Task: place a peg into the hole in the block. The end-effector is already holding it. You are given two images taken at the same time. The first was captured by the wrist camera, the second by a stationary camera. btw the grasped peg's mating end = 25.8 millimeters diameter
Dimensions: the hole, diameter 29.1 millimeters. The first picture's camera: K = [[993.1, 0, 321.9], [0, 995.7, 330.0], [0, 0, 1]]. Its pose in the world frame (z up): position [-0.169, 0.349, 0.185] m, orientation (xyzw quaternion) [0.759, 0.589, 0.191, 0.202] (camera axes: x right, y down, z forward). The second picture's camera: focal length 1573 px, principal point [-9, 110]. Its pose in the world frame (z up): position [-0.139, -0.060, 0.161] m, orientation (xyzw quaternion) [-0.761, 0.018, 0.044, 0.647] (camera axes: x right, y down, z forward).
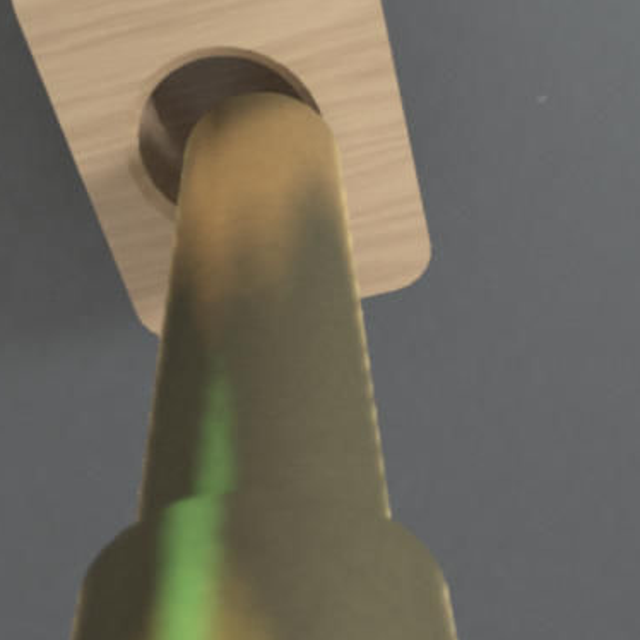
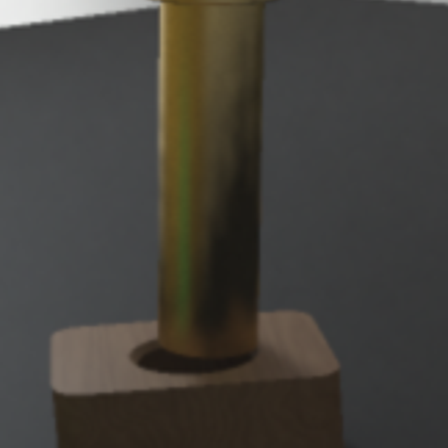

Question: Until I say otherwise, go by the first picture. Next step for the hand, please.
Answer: Tilt the peg's back end 5 degrees nearer to the camera, pivoting on its tip. Shift the peg 6.1 mm to the left and 2.5 mm nearer to the camera. Then slide it straight in.
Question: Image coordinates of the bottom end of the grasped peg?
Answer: [262, 166]
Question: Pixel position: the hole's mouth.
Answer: [226, 147]
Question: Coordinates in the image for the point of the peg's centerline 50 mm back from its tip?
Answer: [263, 353]
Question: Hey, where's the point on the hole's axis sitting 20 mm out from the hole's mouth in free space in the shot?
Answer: [222, 198]
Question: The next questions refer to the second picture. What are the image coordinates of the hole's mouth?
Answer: [193, 352]
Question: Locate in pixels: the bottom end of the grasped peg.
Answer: [207, 341]
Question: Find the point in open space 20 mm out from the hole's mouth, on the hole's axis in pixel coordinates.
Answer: [188, 277]
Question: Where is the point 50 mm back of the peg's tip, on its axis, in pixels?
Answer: [210, 151]
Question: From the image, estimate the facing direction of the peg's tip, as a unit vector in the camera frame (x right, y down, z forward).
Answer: [0.01, 0.98, 0.18]
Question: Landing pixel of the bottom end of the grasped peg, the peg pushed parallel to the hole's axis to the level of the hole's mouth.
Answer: [208, 345]
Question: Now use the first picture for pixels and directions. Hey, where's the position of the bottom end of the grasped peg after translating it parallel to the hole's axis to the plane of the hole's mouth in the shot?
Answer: [262, 163]
